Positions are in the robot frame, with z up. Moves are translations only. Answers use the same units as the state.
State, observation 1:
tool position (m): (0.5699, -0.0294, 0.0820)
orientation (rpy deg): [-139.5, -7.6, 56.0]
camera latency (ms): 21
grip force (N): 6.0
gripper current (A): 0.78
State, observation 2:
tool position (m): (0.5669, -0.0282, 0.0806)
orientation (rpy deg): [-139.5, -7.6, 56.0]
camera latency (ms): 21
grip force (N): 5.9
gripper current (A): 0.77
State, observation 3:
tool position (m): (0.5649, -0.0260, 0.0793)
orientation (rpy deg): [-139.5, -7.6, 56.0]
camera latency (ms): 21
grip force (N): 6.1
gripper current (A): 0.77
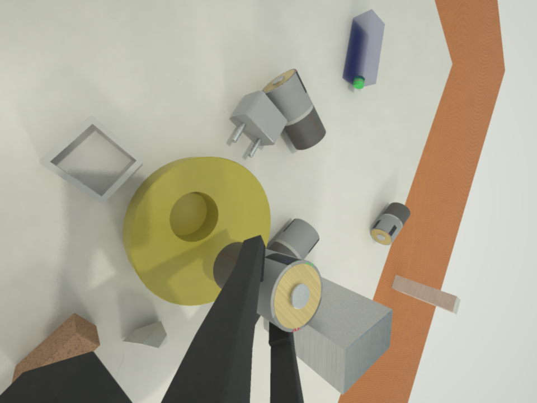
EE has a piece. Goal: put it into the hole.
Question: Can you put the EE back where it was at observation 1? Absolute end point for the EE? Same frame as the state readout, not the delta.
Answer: (0.5699, -0.0294, 0.0820)

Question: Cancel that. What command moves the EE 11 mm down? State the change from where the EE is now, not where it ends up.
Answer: (0.0000, 0.0000, -0.0110)

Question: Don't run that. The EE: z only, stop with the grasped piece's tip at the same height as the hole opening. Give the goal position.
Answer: (0.5649, -0.0260, 0.0523)
